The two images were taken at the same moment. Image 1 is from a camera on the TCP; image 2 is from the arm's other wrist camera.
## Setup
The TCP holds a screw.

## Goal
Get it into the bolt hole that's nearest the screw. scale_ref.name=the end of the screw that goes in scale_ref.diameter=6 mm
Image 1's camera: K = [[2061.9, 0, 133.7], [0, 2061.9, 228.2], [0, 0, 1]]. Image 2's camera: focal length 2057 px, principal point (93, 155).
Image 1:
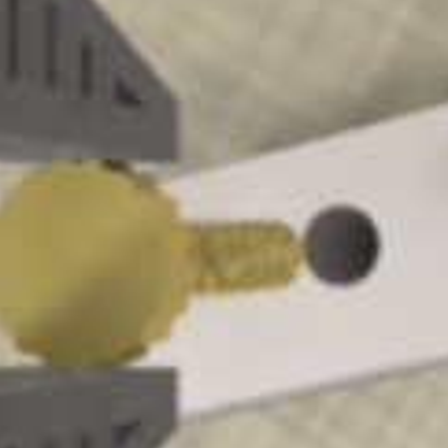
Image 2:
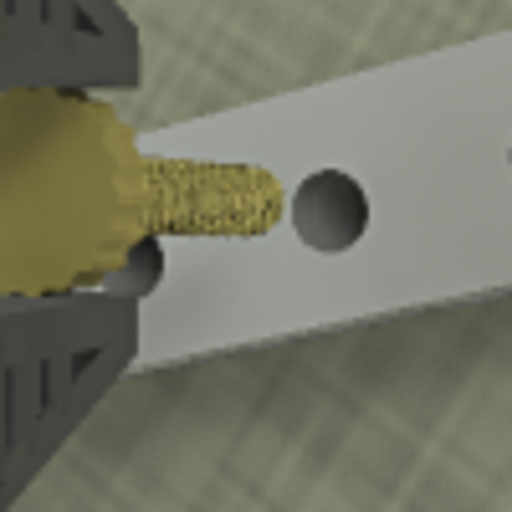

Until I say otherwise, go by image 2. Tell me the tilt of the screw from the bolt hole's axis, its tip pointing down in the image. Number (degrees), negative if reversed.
+1.3
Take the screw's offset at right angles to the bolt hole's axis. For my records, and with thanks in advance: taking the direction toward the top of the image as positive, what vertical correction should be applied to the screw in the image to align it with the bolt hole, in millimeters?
-0.9 mm
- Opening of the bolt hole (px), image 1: (340, 246)
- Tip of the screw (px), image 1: (272, 255)
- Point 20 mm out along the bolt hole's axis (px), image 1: (256, 243)
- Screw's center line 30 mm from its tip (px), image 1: (109, 263)
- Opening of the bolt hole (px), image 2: (329, 211)
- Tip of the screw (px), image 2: (253, 201)
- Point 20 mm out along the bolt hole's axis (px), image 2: (229, 213)
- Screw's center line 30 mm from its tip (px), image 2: (68, 192)
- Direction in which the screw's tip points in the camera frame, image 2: [0.49, 0.04, 0.87]
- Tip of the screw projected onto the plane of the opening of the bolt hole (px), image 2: (331, 200)
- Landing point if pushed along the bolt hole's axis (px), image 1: (338, 256)
